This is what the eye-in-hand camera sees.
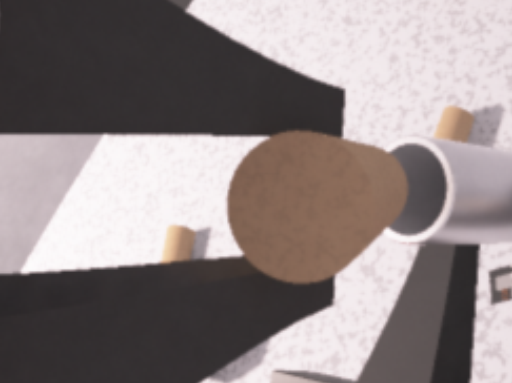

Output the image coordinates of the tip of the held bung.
(363, 188)
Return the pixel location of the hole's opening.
(408, 189)
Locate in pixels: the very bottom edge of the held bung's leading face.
(360, 232)
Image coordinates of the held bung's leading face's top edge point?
(366, 144)
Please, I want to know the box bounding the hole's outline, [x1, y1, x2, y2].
[372, 143, 447, 236]
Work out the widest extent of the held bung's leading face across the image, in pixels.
89 px
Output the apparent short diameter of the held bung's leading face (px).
87 px
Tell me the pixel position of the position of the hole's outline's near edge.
(447, 192)
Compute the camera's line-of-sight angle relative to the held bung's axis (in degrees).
10°
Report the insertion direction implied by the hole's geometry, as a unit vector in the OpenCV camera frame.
[0.66, 0.09, 0.74]
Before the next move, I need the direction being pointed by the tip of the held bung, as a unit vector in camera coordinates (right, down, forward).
[0.18, 0.00, 0.98]
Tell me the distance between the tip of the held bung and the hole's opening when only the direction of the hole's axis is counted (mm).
13 mm
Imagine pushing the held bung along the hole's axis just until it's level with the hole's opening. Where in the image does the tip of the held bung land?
(409, 192)
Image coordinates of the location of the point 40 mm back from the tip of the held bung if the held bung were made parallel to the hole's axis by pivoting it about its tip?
(169, 172)
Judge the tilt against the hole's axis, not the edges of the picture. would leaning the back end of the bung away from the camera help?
yes
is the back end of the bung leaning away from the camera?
no
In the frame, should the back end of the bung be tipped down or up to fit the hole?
up
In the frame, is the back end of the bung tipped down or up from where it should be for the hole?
down
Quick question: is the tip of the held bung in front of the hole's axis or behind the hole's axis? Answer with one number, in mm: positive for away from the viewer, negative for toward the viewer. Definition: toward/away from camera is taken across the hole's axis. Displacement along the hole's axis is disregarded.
0
